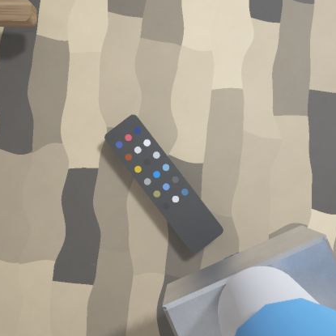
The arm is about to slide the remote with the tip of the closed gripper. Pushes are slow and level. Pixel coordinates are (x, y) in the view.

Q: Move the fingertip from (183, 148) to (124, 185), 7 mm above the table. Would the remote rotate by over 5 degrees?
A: Yes.
